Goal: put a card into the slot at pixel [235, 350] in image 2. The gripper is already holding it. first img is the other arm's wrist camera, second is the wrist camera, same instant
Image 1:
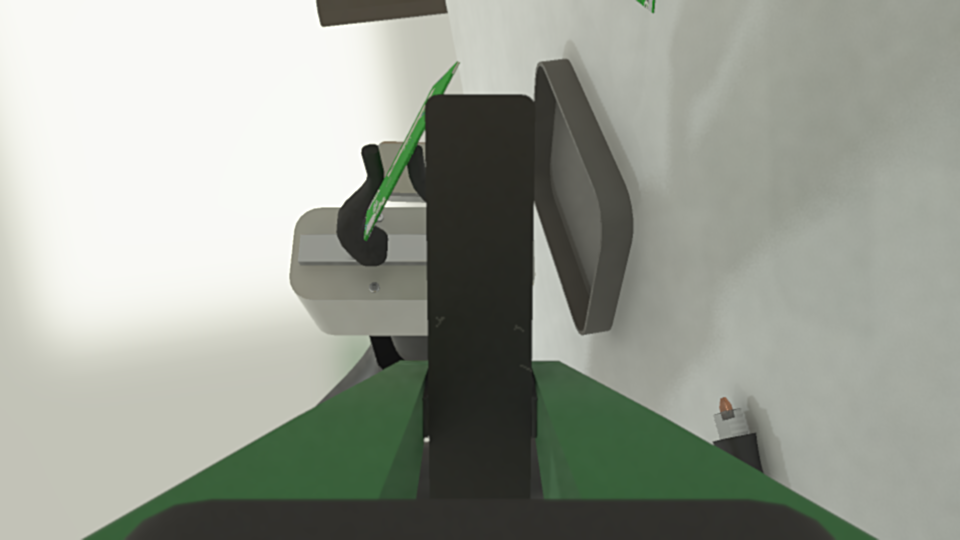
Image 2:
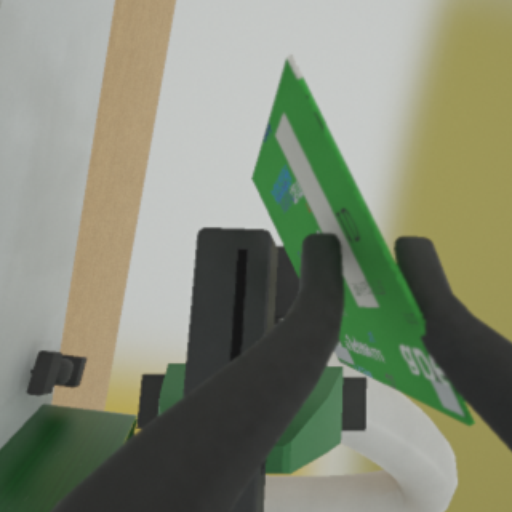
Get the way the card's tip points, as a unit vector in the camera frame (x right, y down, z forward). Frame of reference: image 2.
[-0.22, 0.21, 0.95]
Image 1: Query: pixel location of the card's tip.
(411, 151)
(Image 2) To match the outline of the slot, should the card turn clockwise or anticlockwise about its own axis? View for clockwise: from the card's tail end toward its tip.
Clockwise
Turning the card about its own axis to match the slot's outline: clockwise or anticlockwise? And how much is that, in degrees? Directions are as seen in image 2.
28.6 degrees clockwise
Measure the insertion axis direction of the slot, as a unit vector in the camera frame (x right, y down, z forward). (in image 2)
[-0.08, 0.23, 0.97]
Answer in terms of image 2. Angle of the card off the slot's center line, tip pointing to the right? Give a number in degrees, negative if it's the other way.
-8.1
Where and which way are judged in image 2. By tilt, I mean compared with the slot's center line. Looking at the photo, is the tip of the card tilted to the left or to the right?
To the left.
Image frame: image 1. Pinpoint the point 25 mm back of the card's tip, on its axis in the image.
(407, 151)
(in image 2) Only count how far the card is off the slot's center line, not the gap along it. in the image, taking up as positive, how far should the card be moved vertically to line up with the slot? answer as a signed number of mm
-21.9 mm
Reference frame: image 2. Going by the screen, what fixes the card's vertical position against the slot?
Bring it lower
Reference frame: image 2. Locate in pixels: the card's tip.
(296, 268)
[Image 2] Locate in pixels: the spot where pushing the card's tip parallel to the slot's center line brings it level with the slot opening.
(296, 270)
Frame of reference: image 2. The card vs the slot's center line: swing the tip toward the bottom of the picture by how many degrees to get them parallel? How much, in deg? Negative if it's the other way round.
0.5
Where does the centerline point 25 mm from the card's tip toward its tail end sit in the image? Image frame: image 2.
(309, 262)
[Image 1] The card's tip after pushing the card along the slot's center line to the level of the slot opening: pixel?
(407, 152)
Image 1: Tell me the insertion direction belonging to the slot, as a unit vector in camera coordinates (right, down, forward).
[0.00, 0.17, -0.99]
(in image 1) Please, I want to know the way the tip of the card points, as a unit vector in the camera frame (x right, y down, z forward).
[0.14, 0.16, -0.98]
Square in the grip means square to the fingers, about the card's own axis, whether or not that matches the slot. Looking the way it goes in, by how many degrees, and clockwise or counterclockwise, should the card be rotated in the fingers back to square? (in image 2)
It should be rotated 28.6° clockwise back to square.
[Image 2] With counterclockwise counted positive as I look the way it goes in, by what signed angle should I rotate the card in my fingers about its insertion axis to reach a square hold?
-28.6°
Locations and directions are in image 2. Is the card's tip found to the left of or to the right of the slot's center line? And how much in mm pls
16.3 mm right
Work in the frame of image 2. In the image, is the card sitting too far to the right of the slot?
Yes
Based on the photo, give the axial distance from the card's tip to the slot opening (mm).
12.5
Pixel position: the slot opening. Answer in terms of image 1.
(469, 240)
